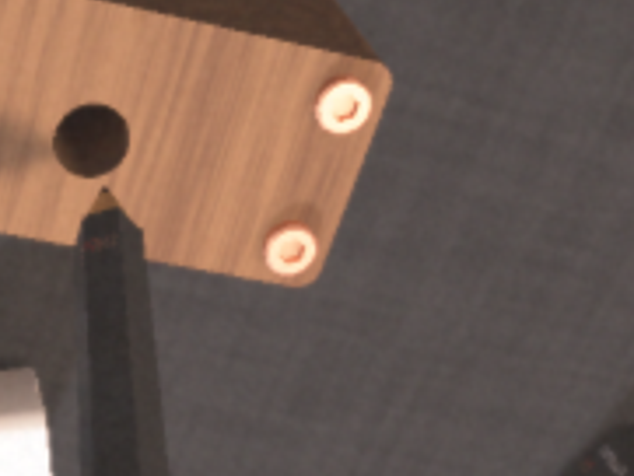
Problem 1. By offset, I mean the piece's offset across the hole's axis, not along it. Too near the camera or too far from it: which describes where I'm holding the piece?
Too far from it.
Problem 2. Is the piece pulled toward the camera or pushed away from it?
pushed
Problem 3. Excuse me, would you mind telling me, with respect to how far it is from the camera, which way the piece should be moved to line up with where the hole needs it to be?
Nearer the camera
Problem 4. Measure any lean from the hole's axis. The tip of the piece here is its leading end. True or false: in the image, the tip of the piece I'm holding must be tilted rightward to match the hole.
False
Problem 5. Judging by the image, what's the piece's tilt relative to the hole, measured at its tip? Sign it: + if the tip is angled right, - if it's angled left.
6°
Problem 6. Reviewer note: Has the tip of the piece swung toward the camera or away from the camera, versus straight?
The tip has swung 4° away from the camera.
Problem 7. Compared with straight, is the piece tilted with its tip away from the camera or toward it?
It's tilted with its tip away from the camera.
